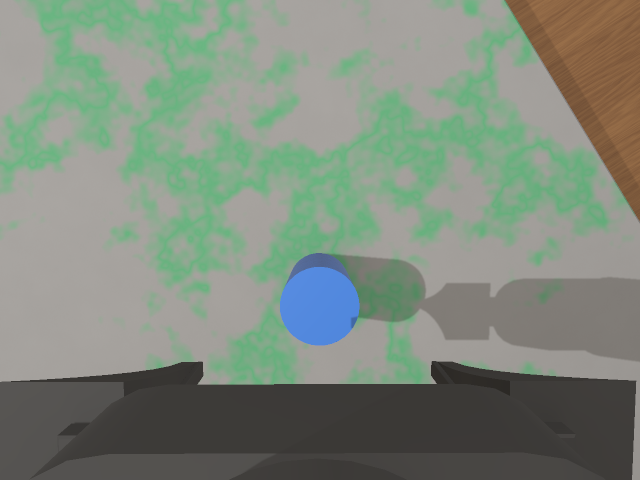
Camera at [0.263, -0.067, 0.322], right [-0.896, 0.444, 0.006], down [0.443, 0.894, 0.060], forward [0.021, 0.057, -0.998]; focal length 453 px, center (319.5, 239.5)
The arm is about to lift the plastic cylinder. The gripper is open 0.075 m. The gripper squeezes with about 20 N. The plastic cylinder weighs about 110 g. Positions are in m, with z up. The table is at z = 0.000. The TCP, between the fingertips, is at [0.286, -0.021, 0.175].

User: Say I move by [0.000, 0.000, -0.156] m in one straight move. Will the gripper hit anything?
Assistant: Yes.
